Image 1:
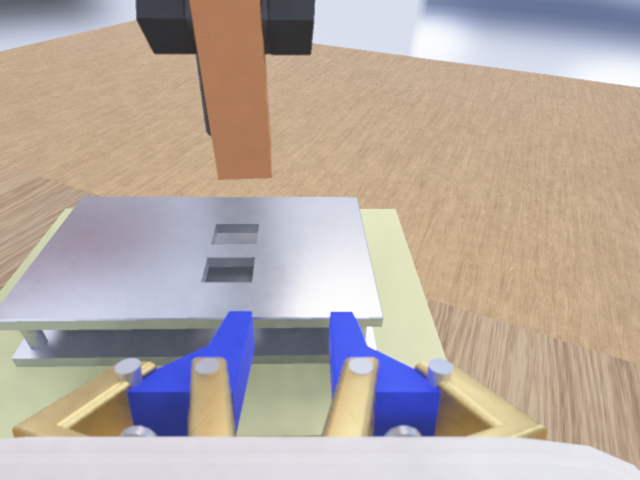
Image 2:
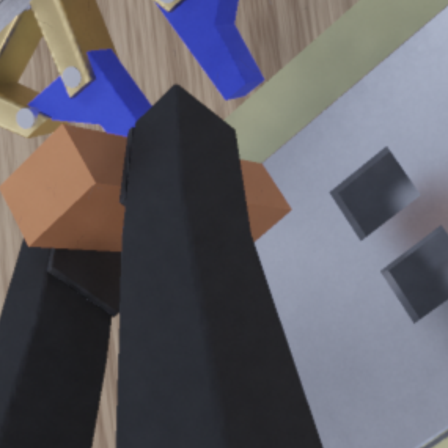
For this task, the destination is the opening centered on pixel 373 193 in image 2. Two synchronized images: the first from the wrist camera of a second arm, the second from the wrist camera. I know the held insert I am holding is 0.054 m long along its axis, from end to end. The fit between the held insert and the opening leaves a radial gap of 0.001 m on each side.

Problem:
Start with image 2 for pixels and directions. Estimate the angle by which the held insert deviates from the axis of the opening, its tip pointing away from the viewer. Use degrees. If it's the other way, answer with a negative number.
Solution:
0
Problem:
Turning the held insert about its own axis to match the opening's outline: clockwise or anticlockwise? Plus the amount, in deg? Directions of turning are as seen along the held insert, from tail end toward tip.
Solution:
2° clockwise
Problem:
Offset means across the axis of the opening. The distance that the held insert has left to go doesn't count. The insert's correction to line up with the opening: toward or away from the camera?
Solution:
Toward
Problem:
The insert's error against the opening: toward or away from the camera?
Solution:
Away
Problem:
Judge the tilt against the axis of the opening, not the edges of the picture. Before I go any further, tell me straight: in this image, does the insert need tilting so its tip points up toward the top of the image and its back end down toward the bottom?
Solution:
Yes
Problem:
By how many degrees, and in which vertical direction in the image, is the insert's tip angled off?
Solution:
2° down
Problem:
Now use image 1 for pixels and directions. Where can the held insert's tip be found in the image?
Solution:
(246,169)
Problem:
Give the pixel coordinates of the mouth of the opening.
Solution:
(228,269)
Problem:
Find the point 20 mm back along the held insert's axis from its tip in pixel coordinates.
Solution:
(238,96)
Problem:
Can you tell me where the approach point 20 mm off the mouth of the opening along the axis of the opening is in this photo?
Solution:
(222,218)
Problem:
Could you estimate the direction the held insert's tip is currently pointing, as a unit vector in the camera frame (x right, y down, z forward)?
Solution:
[0.00, 0.78, 0.63]
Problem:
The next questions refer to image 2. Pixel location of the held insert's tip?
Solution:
(249,210)
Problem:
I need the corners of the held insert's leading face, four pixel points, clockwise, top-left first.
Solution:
(208,211), (262,163), (292,209), (236,258)
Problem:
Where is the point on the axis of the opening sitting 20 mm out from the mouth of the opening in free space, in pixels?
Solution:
(328,189)
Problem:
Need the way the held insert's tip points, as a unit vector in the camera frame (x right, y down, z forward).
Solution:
[0.54, 0.15, 0.83]
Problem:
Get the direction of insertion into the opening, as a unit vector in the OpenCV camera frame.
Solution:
[0.54, 0.11, 0.83]
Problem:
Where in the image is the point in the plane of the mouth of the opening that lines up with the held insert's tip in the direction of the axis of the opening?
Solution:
(341,214)
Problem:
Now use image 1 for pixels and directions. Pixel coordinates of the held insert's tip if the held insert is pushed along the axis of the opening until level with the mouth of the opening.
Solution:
(254,270)
